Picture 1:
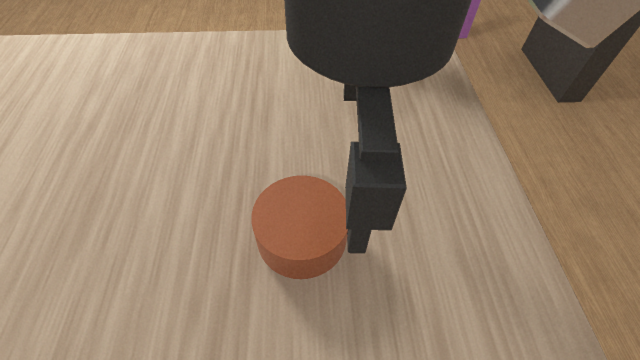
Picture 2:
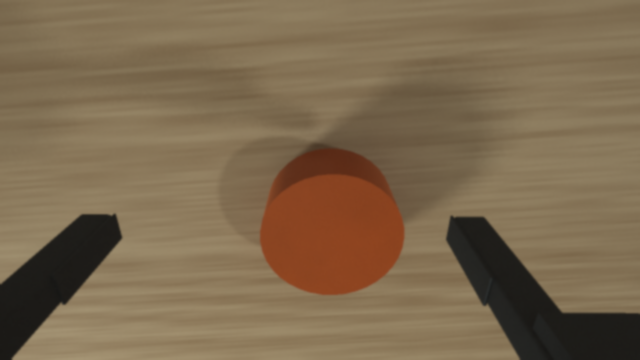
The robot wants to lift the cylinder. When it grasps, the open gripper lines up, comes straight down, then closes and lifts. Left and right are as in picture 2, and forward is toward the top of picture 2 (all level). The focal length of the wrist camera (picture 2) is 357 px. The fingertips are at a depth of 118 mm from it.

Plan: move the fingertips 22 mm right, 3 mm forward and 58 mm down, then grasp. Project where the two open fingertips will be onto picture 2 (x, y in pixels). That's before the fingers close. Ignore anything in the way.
(226, 152) and (454, 154)

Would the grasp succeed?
No.

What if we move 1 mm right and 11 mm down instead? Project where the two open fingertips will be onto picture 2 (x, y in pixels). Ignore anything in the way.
(137, 208) and (439, 210)

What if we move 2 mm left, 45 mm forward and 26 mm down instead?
(118, 71) and (435, 74)
